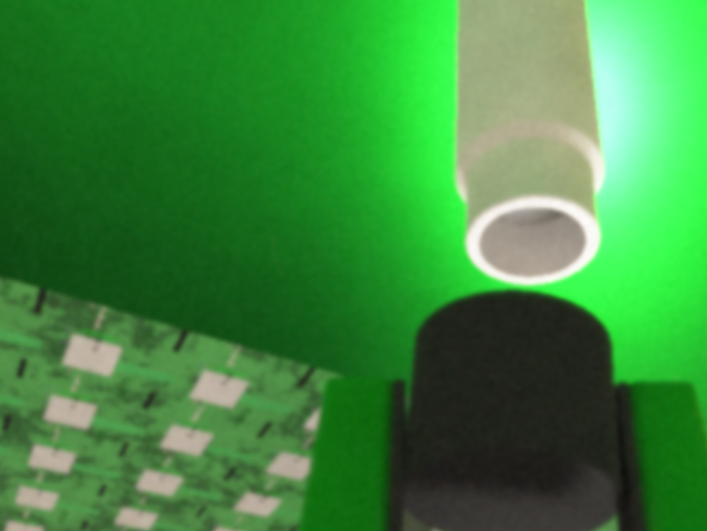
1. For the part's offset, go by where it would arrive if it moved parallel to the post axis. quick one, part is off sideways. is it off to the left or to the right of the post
to the left
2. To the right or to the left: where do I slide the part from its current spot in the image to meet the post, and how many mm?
To the right, 4.0 mm
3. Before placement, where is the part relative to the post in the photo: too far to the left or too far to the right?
It's too far to the left.
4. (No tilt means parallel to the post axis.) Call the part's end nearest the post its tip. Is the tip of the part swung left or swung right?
It's swung right.
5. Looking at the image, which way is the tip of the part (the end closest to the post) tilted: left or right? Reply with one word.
right
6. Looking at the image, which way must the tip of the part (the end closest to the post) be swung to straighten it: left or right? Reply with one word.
left
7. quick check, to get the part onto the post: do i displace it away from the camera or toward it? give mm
away from the camera, 16.6 mm
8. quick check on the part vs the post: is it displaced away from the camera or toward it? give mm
toward the camera, 16.6 mm
